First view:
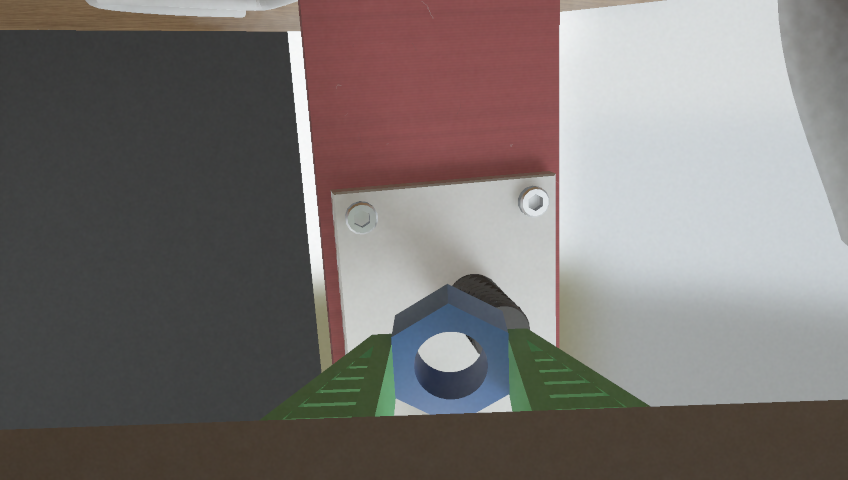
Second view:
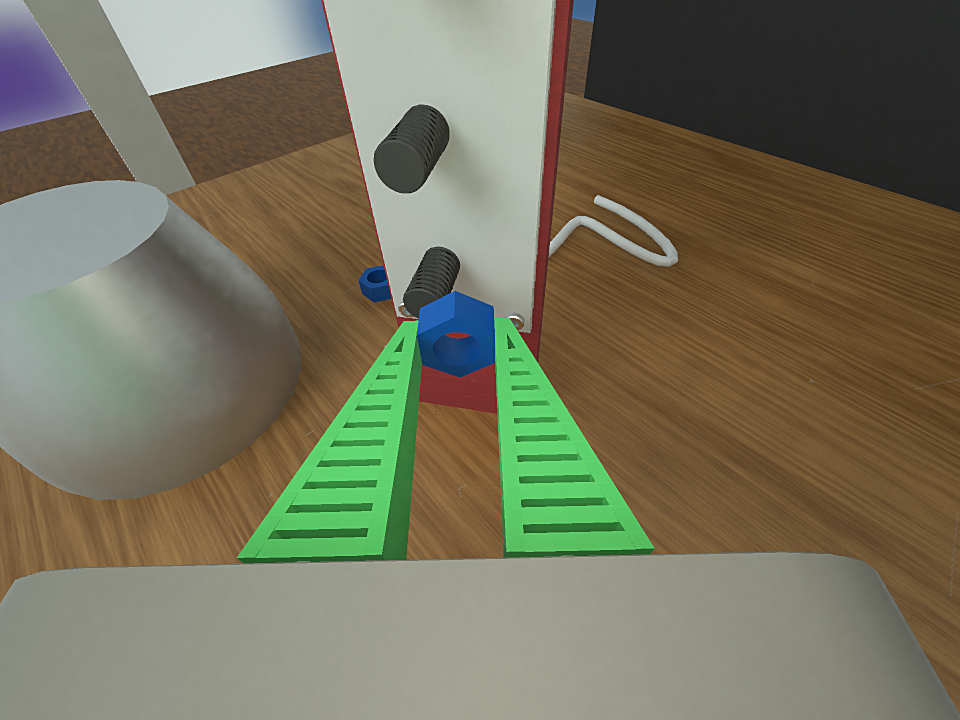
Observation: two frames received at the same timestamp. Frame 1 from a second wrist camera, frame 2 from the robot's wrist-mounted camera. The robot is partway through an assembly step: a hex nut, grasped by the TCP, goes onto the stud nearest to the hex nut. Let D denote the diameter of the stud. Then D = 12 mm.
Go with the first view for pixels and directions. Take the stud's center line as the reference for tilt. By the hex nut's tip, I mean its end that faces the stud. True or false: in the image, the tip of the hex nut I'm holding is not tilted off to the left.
True

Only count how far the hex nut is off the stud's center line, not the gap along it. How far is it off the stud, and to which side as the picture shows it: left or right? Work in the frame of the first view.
10.9 mm to the left

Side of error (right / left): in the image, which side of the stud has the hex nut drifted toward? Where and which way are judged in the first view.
Left
